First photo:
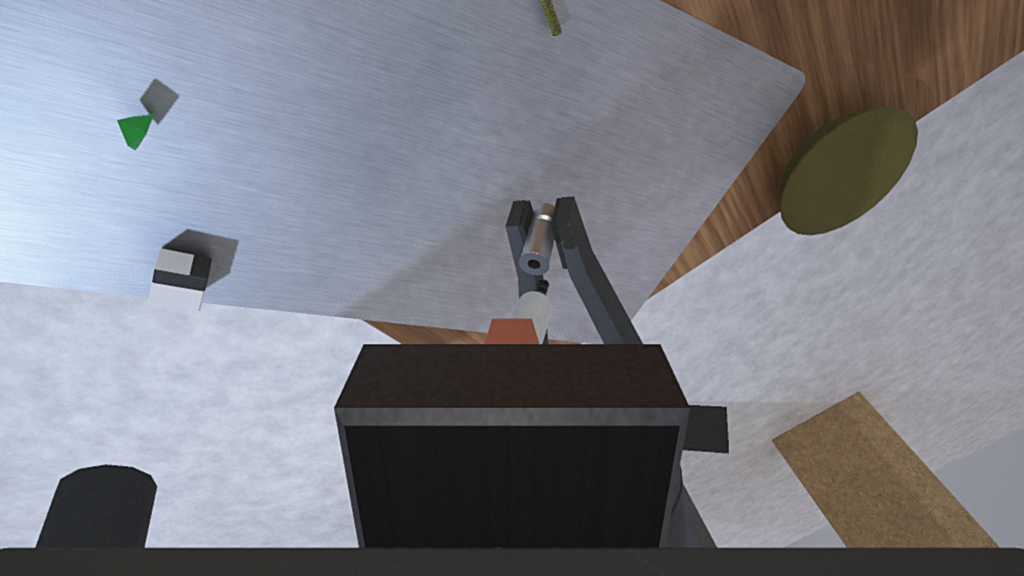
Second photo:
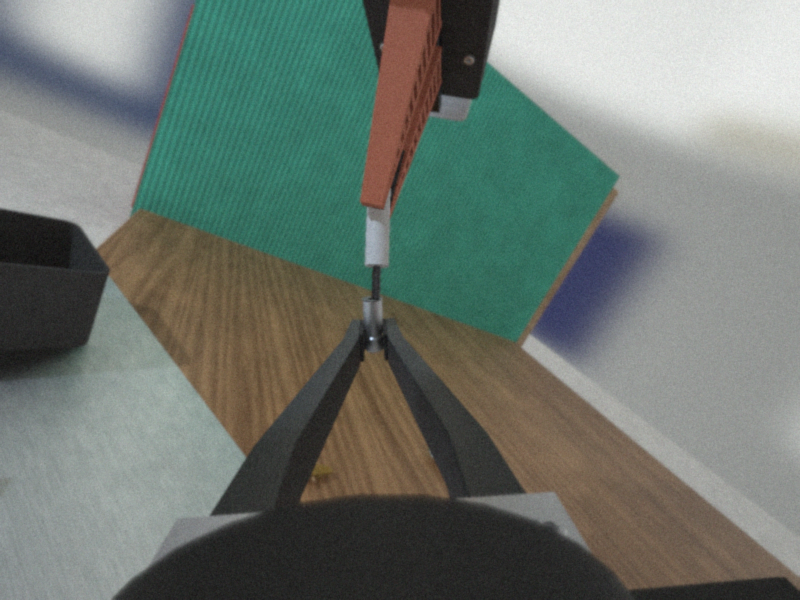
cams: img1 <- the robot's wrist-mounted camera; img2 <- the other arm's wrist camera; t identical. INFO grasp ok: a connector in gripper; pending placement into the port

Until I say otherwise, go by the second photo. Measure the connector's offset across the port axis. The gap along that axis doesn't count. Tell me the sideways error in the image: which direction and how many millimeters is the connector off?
Right, 1.4 mm

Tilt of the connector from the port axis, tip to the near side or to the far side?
Near side

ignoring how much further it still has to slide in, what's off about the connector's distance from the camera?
it's too close

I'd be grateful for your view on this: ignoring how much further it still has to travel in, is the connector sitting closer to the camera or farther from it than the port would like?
closer

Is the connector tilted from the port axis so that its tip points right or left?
Left
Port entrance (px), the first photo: [534, 264]
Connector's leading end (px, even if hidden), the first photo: [543, 283]
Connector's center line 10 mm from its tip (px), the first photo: [537, 300]
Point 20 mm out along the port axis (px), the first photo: [519, 318]
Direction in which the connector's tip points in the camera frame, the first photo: [0.22, -0.45, 0.87]
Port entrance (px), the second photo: [372, 298]
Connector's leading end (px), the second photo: [375, 300]
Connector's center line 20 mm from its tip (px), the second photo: [377, 251]
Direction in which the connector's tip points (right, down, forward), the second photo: [-0.02, 1.00, -0.10]
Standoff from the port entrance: 1.1 mm
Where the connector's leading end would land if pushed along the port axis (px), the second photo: [375, 302]
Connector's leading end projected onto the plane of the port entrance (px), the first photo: [544, 281]

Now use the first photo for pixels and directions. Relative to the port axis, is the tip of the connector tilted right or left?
Right

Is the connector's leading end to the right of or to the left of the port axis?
Right

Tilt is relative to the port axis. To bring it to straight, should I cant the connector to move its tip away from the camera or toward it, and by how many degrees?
Tip toward the camera, 20°

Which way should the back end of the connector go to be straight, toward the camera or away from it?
Away from the camera, by 20°.
